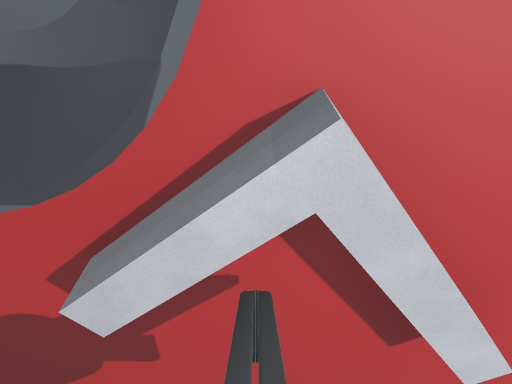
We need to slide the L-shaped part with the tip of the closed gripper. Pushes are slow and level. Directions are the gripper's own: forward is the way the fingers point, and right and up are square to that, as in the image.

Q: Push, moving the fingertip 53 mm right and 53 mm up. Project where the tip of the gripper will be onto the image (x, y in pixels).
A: [405, 196]

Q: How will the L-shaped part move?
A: It slides along with almost no turn.

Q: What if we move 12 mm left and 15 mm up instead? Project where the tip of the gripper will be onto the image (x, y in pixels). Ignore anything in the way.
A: [228, 271]

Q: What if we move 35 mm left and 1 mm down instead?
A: [177, 295]
